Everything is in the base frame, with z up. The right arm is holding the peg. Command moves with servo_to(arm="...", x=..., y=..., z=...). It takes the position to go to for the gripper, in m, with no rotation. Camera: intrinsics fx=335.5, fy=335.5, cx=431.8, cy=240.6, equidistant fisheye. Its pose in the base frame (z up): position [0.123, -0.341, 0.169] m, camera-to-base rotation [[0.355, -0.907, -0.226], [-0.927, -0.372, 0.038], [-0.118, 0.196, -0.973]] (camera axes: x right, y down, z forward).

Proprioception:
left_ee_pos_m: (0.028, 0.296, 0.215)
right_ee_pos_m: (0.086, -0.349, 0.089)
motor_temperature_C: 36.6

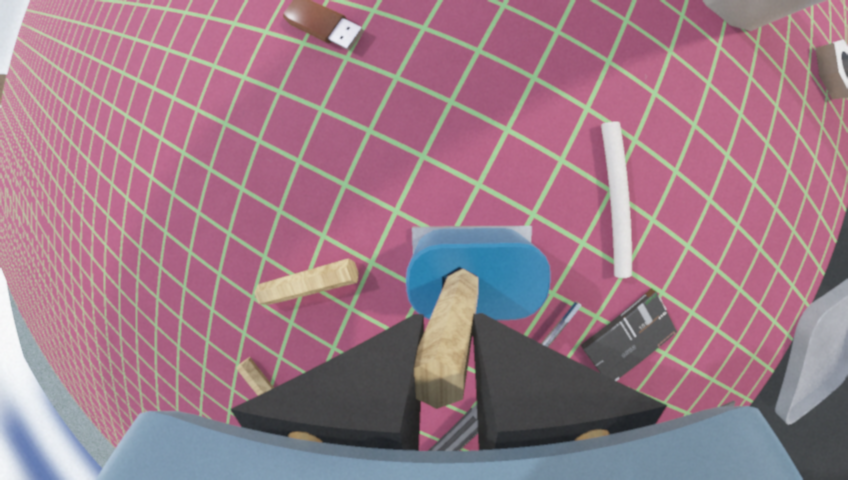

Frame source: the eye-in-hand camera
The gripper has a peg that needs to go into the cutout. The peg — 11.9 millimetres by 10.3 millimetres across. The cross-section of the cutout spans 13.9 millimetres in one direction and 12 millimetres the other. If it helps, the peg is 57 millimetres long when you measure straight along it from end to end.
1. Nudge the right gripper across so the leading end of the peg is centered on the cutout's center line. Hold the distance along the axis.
servo_to(arm="right", x=0.085, y=-0.348, z=0.089)

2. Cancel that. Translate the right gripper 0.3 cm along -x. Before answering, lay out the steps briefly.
Now at (0.086, -0.349, 0.089)
Move by (-0.003, 0.000, 0.000)
x: 0.086 - 0.003 = 0.083
y: -0.349 + 0.000 = -0.349
z: 0.089 + 0.000 = 0.089
So: servo_to(arm="right", x=0.083, y=-0.349, z=0.089)
